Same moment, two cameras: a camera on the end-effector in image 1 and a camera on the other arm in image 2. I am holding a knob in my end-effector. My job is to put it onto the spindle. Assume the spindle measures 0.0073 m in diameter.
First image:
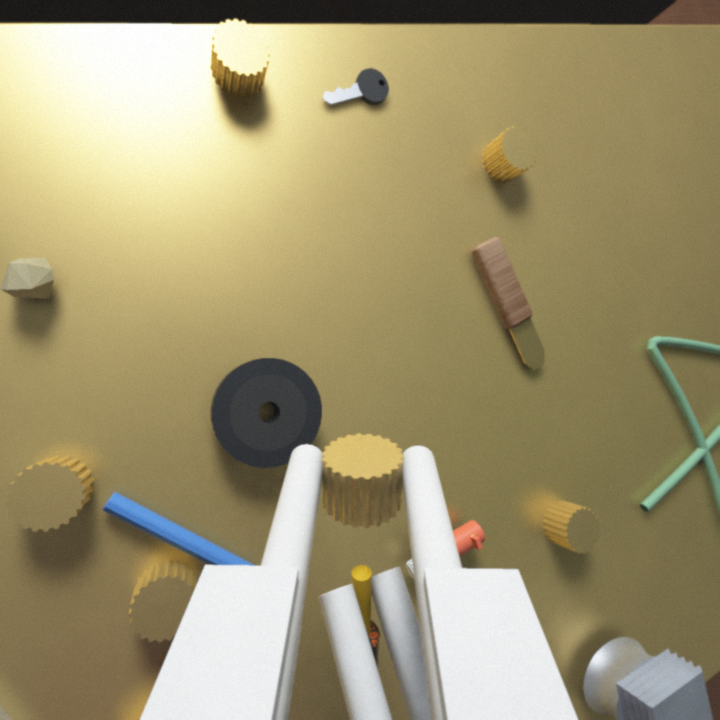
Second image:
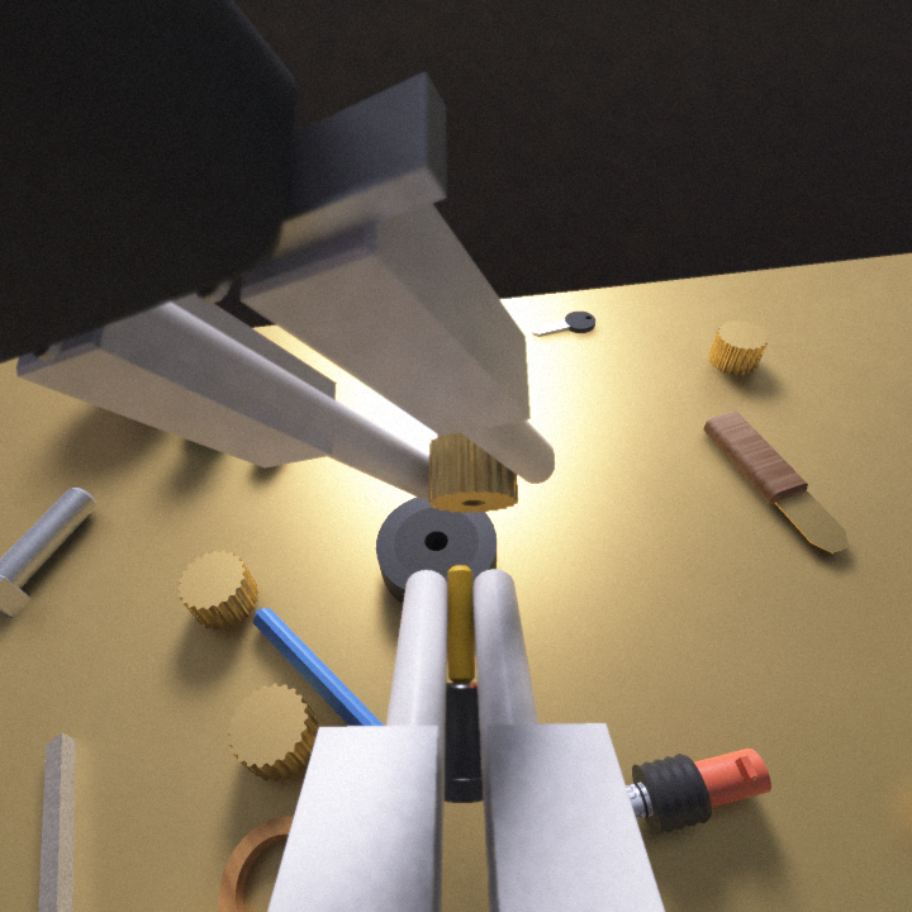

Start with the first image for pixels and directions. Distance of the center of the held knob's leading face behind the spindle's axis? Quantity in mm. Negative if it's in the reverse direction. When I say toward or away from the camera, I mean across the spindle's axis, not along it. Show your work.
The first image: leading end at [362, 501], spindle at [361, 569]
The second image: leading end at [473, 503], spindle at [460, 566]
Let g be the gap along the axis, d the offset away from the first image's camera, and s the offset to the right in the first image
s ≈ -0.1 mm
In the first image it looks 22.5 mm out along the axis: 0.7 g + 0.72 d = 22.5
In the second image it looks 19.7 mm out along the axis: 0.99 g - 0.12 d + 0.06 s = 19.7
Solving: g = 21.2 mm, d = 10.6 mm
Final answer: 10.6
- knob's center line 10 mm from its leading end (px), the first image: [362, 477]
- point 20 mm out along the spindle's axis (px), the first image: [362, 524]
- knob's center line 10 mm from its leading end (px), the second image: [472, 472]
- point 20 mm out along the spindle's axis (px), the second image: [459, 499]
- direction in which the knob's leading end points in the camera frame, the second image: [0.01, 0.95, -0.32]
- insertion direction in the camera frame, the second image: [0.01, 0.95, -0.32]
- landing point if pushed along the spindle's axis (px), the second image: [475, 570]
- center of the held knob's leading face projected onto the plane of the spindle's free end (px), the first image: [361, 546]
